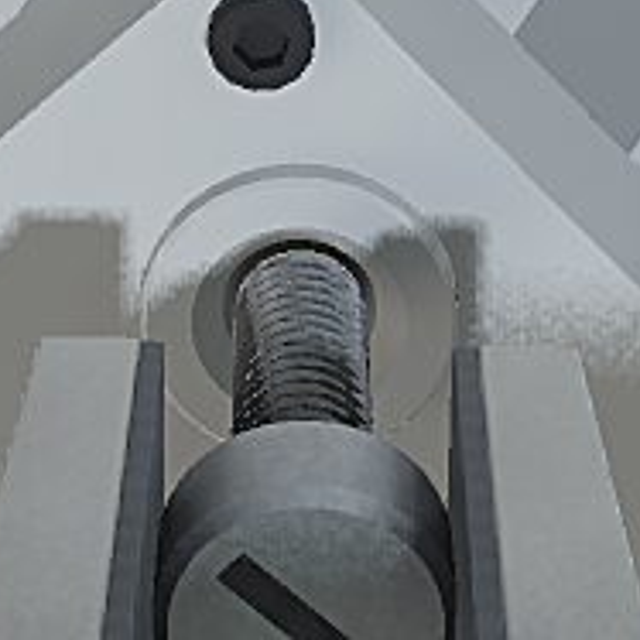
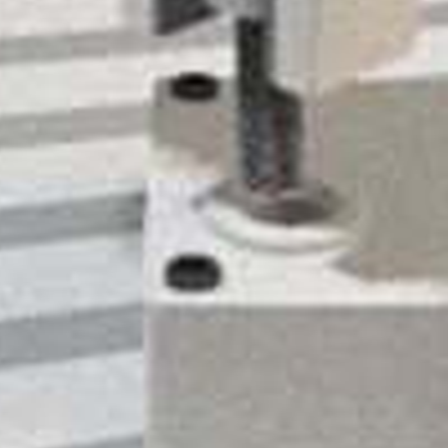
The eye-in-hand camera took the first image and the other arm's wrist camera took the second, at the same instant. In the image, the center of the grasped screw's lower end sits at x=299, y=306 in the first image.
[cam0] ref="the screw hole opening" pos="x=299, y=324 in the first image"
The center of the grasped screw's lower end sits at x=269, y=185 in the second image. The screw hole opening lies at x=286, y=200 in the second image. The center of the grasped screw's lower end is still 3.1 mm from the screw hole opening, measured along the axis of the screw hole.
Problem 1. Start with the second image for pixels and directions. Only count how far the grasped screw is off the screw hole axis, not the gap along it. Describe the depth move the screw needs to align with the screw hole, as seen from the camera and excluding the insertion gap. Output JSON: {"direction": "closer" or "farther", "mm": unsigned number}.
{"direction": "farther", "mm": 2.3}
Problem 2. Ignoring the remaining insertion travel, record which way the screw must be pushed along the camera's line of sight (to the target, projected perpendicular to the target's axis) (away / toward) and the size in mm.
Away, 2.3 mm
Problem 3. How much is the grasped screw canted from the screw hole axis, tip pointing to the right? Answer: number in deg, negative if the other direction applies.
1
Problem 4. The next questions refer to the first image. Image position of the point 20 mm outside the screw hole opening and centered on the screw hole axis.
x=294, y=522
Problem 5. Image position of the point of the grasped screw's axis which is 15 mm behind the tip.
x=302, y=453
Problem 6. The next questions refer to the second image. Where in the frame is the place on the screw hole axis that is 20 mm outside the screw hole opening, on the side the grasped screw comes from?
x=289, y=44
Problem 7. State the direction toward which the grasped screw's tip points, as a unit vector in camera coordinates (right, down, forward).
[-0.07, 0.85, 0.52]
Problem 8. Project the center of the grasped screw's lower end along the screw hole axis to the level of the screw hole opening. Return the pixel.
x=269, y=209
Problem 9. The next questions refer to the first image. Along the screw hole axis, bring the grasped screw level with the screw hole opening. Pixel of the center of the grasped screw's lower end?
x=300, y=279
